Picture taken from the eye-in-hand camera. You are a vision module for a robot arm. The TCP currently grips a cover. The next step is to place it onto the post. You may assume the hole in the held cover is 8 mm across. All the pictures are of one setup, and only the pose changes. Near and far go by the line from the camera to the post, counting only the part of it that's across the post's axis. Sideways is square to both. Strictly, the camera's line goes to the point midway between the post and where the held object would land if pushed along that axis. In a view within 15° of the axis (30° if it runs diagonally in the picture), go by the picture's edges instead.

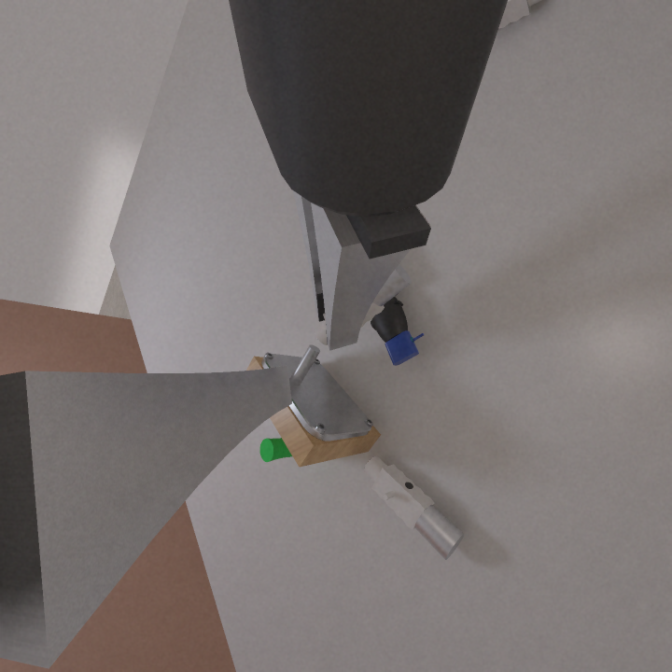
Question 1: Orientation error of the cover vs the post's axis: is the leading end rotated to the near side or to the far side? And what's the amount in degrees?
Far side, 14.6 degrees

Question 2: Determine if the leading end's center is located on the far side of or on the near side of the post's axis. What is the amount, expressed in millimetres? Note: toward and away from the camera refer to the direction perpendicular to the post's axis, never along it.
Far side, 2.1 mm
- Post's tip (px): (314, 348)
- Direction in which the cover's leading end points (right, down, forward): [-0.68, 0.55, 0.49]

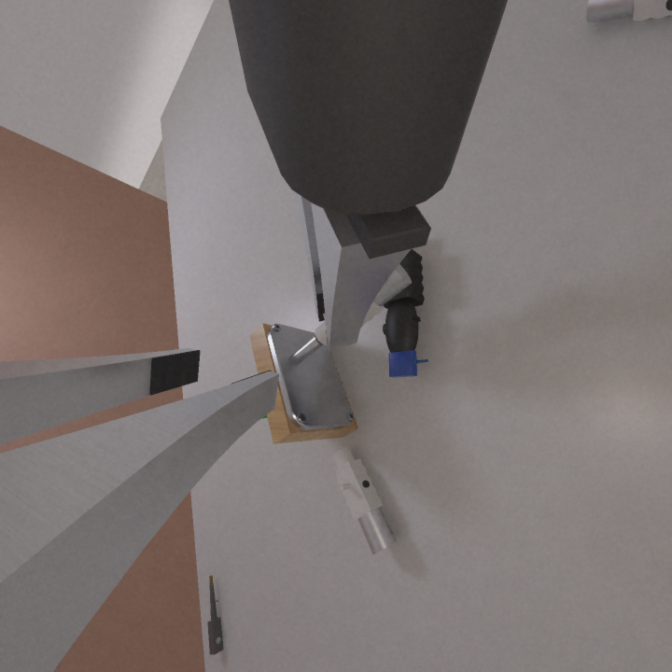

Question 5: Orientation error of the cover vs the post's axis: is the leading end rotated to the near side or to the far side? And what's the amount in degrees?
0.0 degrees

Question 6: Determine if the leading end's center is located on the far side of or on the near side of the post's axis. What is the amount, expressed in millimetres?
0.0 mm
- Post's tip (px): (319, 339)
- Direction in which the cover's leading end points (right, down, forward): [-0.68, 0.55, 0.49]

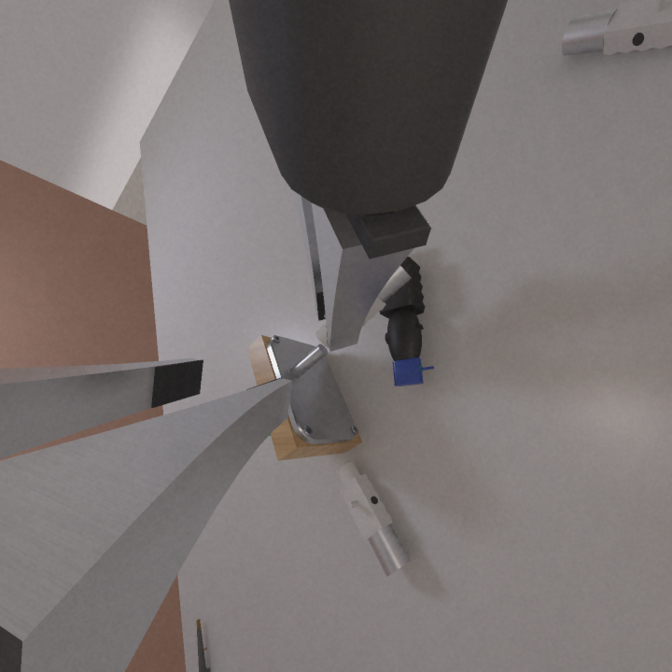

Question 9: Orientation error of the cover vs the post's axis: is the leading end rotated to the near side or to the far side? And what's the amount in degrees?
Near side, 7.3 degrees

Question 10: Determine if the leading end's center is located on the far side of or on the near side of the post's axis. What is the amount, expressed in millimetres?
Far side, 1.8 mm
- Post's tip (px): (323, 349)
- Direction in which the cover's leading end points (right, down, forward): [-0.71, 0.65, 0.28]

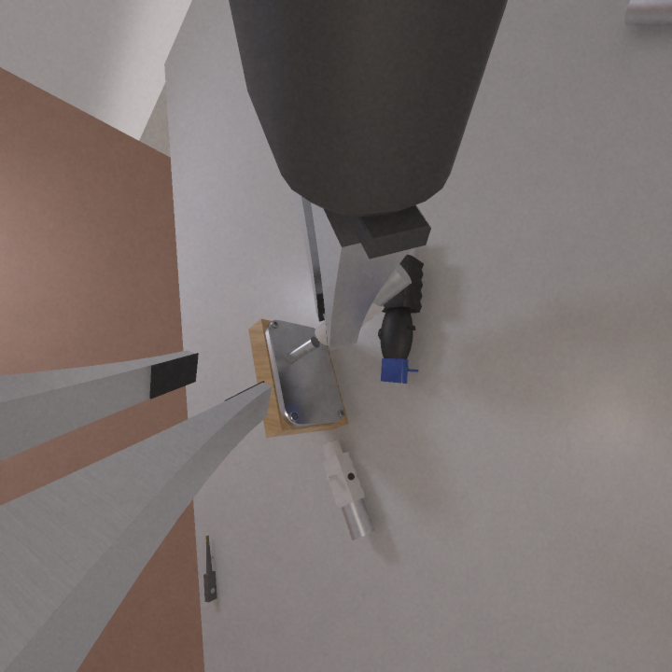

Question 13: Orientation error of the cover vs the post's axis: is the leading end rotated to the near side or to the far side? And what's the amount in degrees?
Near side, 4.1 degrees

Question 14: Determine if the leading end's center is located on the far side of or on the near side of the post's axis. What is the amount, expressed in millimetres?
Near side, 2.2 mm
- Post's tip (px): (315, 342)
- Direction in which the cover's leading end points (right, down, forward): [-0.68, 0.55, 0.49]

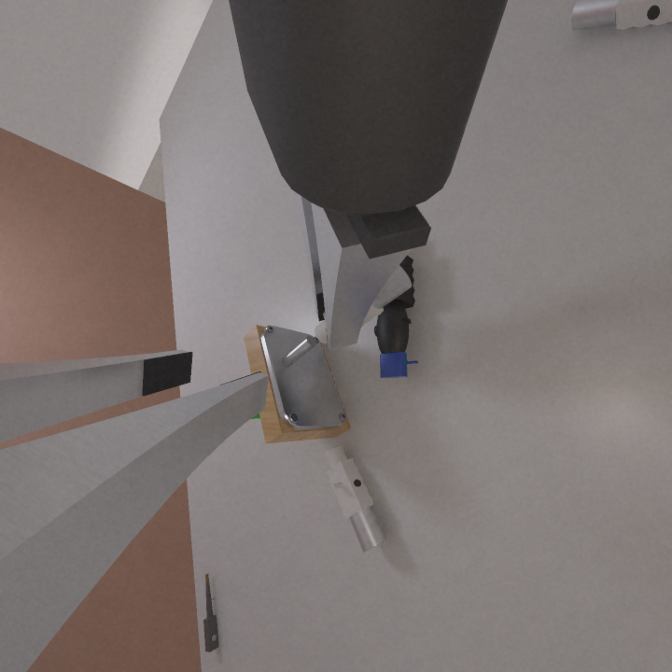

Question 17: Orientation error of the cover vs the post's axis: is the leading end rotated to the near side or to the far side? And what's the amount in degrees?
Far side, 4.0 degrees

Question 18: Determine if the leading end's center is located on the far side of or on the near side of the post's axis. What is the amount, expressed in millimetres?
Far side, 0.4 mm
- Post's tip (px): (311, 341)
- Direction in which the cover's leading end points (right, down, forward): [-0.67, 0.50, 0.55]

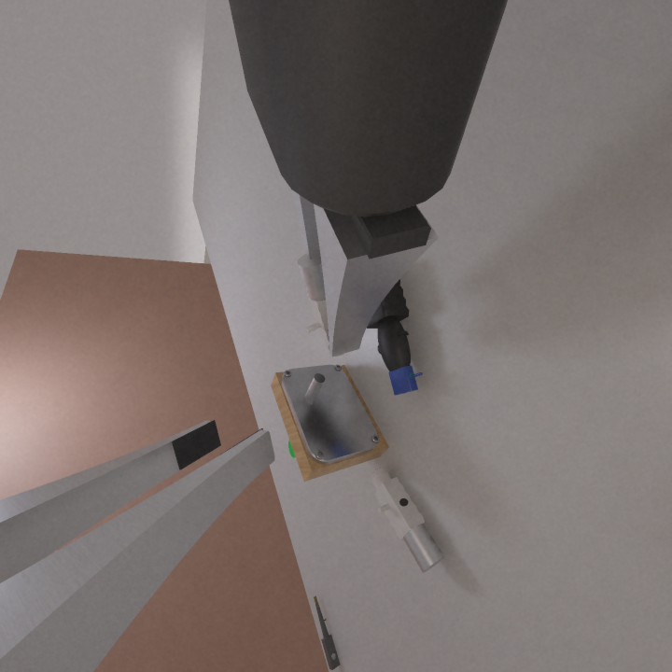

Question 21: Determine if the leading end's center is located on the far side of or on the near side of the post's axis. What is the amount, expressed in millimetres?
Far side, 2.0 mm
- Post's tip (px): (319, 378)
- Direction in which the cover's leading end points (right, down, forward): [0.20, 0.74, 0.64]

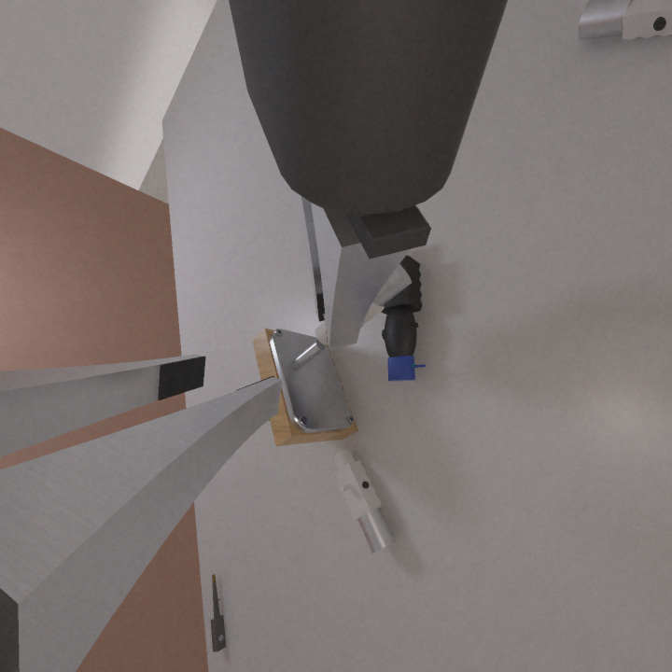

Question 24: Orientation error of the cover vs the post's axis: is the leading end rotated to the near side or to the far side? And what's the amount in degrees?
0.0 degrees

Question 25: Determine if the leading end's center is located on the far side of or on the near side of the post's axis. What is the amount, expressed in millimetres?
Near side, 4.0 mm
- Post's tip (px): (320, 344)
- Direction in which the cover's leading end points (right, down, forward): [-0.68, 0.55, 0.49]

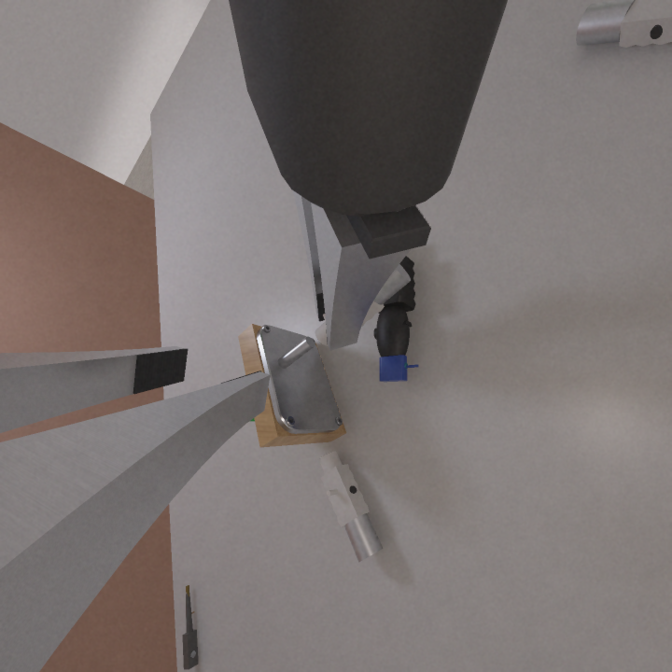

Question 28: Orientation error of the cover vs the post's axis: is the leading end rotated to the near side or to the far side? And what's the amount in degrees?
Far side, 0.9 degrees

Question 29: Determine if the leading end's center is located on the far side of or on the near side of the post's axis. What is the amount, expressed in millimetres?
Far side, 3.6 mm
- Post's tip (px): (310, 341)
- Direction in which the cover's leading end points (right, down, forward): [-0.67, 0.58, 0.46]
